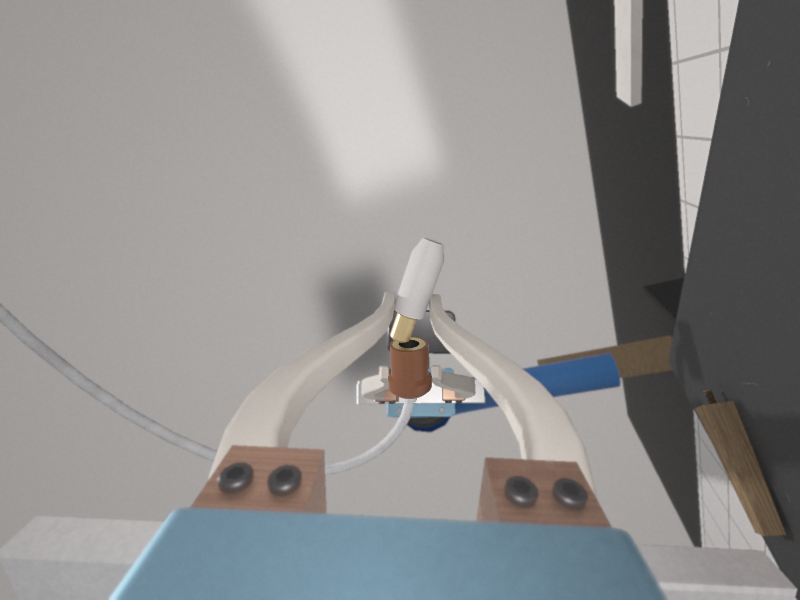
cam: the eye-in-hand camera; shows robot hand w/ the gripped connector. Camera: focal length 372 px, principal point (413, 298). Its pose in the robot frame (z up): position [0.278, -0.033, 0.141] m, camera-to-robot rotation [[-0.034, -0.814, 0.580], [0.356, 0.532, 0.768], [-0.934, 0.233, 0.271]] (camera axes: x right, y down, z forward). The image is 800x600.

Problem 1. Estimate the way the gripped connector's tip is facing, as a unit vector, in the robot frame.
[-0.60, 0.56, 0.58]
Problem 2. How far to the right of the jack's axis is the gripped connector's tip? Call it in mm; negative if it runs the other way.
-4.6
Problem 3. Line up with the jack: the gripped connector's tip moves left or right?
right
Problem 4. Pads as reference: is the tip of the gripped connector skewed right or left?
left
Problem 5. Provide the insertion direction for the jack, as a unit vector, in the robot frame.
[-0.61, 0.74, 0.28]
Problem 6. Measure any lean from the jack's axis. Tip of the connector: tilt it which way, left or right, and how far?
20° to the right
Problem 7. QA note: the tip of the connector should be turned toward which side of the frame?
Right
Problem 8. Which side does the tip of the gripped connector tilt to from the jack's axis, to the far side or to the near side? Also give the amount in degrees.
near side, 1°
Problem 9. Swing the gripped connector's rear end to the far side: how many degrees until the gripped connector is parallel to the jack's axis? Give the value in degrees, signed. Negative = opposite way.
-1
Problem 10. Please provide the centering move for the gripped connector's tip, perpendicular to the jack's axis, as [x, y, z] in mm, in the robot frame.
[0.2, 1.8, -4.3]
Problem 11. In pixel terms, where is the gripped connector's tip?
(398, 339)
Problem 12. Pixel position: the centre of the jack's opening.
(409, 343)
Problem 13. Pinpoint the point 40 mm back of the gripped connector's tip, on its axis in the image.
(427, 258)
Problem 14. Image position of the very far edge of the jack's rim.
(408, 339)
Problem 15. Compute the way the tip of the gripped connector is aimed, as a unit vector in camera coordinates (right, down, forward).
[-0.32, 0.92, 0.24]
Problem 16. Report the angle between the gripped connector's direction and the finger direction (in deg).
95°
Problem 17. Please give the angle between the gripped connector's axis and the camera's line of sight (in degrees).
69°
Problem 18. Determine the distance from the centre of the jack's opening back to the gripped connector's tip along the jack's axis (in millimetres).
2.4 mm
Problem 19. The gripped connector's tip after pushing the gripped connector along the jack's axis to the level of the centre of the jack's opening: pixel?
(399, 344)
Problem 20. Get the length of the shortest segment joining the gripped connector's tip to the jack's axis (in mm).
4.6 mm
